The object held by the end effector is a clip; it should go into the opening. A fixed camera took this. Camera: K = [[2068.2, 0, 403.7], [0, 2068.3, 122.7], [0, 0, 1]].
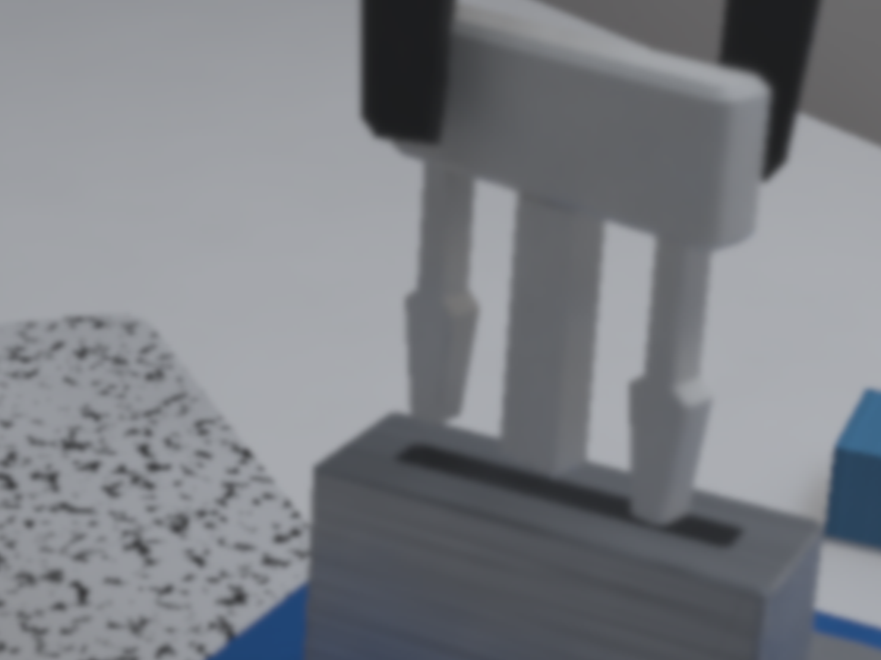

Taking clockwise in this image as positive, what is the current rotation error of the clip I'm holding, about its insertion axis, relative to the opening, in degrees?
+17°
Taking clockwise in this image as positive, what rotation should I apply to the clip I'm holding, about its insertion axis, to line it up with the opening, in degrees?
-17°
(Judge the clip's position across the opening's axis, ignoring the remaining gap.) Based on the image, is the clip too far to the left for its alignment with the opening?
Yes
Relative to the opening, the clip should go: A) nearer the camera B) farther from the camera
B
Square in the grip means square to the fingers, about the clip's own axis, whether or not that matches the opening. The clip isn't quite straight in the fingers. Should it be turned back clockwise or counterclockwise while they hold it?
It should be turned back counterclockwise, 30 degrees.
